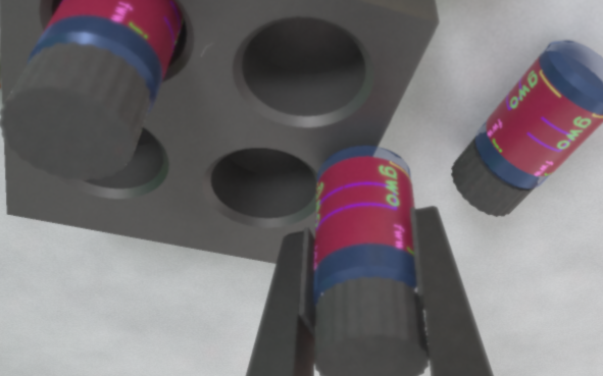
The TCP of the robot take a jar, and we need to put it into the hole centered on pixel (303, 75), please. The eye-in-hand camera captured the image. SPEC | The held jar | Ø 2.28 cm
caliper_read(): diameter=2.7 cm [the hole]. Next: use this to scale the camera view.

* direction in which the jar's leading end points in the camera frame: [-0.02, -0.66, 0.75]
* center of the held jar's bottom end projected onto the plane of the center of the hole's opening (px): (363, 169)
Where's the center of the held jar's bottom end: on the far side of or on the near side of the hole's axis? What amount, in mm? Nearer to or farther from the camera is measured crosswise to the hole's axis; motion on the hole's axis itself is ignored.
far side, 29 mm
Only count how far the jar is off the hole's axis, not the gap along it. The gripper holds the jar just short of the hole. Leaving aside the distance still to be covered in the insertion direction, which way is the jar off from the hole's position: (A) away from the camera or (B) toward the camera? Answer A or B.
A
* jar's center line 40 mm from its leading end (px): (370, 321)
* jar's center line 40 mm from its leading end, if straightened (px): (367, 321)
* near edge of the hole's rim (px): (302, 23)
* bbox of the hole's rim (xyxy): [240, 24, 365, 121]
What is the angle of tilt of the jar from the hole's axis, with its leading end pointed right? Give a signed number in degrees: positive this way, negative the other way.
-1
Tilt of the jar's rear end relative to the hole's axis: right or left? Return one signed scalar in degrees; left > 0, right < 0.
-1
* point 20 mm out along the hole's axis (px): (297, 140)
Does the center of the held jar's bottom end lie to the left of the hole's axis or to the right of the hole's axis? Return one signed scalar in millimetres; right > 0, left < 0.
14
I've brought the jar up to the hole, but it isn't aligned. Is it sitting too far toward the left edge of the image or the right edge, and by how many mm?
The right edge, 14 mm
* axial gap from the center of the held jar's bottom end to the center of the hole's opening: 1 mm
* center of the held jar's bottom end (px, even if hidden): (364, 173)
